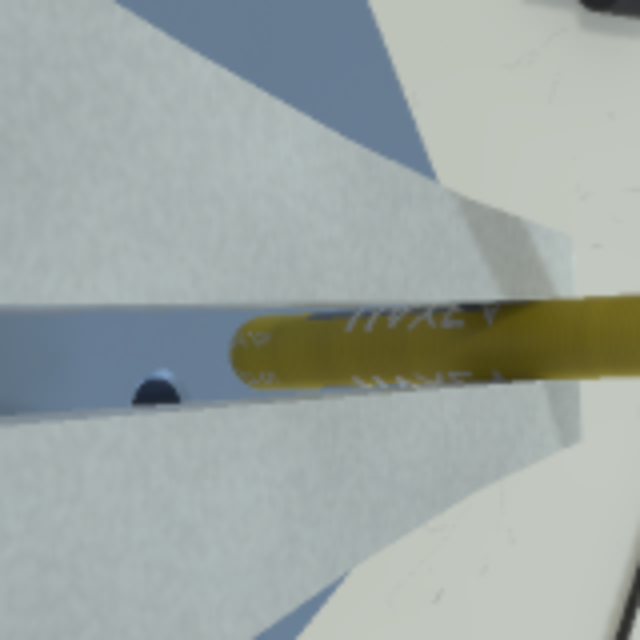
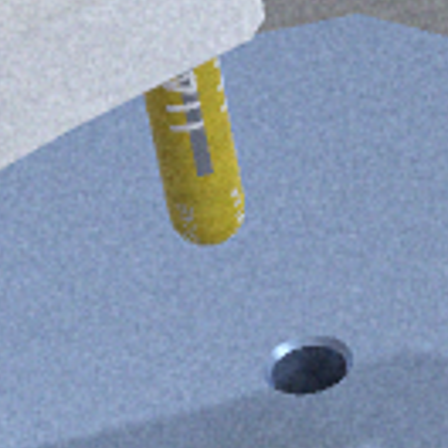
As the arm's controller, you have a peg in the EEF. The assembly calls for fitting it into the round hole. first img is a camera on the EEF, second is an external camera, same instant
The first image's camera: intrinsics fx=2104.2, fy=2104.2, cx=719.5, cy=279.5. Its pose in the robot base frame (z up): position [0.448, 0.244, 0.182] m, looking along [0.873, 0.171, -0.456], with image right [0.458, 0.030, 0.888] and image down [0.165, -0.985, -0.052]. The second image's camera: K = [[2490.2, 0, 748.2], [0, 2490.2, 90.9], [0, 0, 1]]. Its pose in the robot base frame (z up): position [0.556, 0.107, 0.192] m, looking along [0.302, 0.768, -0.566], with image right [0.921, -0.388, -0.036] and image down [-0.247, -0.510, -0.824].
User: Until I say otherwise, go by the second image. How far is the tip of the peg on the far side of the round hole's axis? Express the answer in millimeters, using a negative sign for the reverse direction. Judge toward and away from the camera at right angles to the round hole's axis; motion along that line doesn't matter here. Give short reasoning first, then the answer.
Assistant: The second image: tip at (212, 237), round hole at (307, 364)
The first image: tip at (238, 354), round hole at (162, 414)
Let g be the gap along the axis, d the offset away from the second image's camera, and s the offset to the right in the second image
s ≈ -5.4 mm
In the second image it looks 11.0 mm out along the axis: 0.77 g + 0.64 d + 0.01 s = 11.0
In the first image it looks -4.4 mm across the axis (down is positive): -0.97 d + 0.25 s = -4.4
Solving: g = 11.7 mm, d = 3.1 mm
Answer: 3.1
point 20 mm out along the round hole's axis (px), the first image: (362, 408)
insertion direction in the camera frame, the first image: [-0.89, 0.05, 0.46]
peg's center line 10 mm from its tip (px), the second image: (191, 132)
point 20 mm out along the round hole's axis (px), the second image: (271, 161)
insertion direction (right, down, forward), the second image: [0.04, 0.82, 0.57]
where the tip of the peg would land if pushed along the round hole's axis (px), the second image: (235, 353)
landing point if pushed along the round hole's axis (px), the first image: (123, 359)
